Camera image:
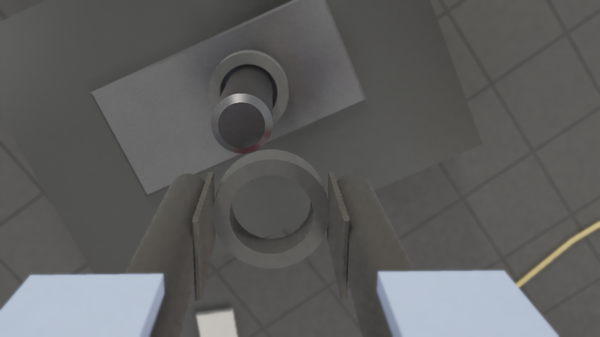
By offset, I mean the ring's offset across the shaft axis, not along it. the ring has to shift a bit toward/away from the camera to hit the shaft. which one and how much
toward, 16.6 mm
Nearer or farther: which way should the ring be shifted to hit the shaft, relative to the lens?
Nearer
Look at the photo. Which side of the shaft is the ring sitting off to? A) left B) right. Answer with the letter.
B
